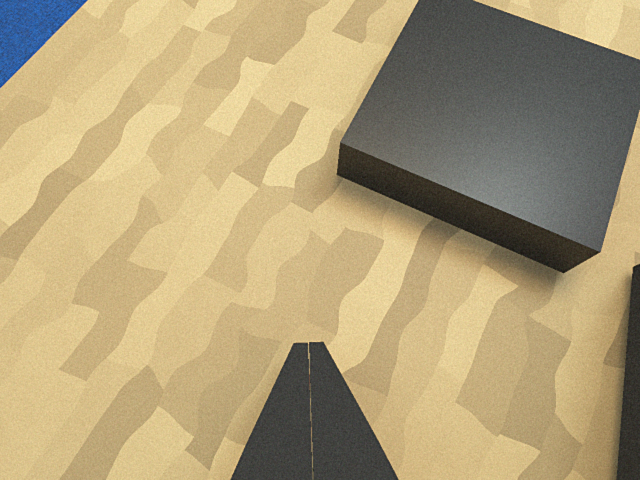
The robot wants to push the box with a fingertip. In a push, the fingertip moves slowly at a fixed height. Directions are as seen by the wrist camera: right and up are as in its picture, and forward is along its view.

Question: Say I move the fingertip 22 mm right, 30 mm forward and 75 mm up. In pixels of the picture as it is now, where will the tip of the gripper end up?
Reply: [372, 120]

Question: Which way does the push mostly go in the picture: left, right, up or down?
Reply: up

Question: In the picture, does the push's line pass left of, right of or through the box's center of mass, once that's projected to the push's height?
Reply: Left of it

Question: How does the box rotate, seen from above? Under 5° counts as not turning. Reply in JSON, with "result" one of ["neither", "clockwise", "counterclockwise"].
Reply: {"result": "clockwise"}

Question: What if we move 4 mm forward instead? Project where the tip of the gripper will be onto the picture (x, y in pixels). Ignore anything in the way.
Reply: [309, 350]
